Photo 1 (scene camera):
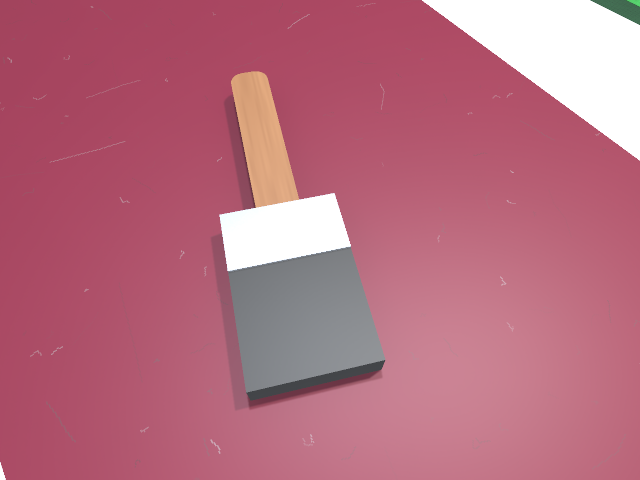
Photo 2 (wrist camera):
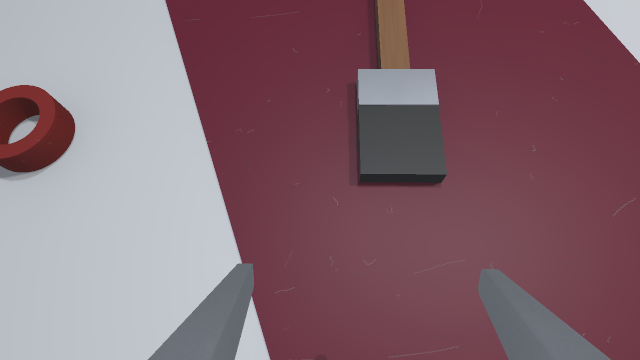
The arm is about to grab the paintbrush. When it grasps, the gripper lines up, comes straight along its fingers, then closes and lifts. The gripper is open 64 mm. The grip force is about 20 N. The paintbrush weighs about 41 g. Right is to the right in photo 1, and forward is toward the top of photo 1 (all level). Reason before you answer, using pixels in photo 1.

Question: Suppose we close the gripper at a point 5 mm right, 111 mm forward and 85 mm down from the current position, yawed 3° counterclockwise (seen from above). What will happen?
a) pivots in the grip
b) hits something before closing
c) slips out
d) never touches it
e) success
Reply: Open fingertips: (210, 298) and (375, 258)
Their height above the table: 9 mm
Way in: clear.
The fingers overlap it by 9 mm from their tips.
Width at the pads: 47 mm
Once gripped, the pads press on it head-on.
Weight: about 41 g
Center of mass: (282, 228)
The pads can hold that.
Answer: e
